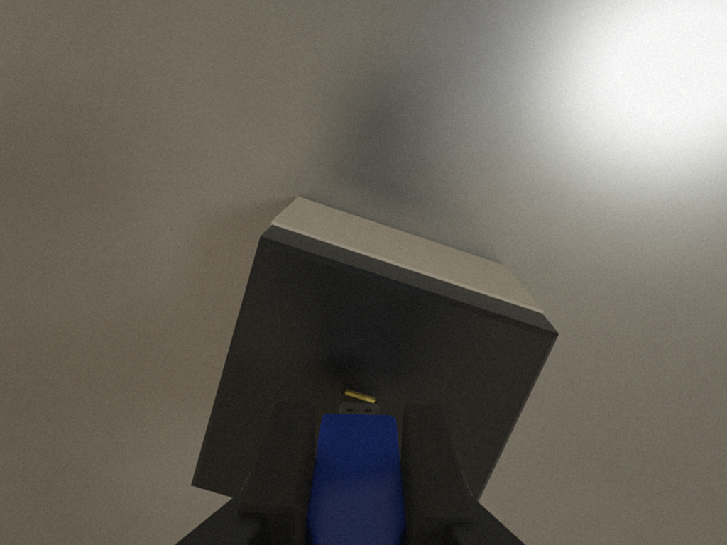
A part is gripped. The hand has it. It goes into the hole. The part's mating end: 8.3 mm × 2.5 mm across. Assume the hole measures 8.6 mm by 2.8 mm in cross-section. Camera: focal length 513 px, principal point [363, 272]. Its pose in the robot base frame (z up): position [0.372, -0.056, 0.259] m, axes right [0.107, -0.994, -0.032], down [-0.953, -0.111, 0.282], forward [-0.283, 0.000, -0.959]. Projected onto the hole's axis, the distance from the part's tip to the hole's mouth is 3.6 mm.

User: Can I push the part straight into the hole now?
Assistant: No. Twist the part 17 degrees clockwise, as seen from its tail end. Then slide it straight in.
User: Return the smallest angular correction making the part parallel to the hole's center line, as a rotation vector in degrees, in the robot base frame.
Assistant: [-1, -1, 0]
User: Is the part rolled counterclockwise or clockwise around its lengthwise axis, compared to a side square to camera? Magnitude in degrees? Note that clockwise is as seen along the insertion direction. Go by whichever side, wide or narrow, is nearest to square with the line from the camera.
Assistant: 0 degrees
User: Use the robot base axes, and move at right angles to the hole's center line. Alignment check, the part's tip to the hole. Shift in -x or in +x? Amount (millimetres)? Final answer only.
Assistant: -x, 0.1 mm
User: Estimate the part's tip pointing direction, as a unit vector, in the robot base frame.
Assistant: [-0.02, 0.02, -1.00]
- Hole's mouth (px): [359, 399]
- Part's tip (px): [359, 407]
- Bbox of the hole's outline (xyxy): [340, 389, 379, 408]
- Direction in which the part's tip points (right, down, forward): [0.01, -0.26, 0.96]
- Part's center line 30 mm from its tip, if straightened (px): [351, 511]
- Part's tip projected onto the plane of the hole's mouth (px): [359, 398]
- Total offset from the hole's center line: 0.1 mm
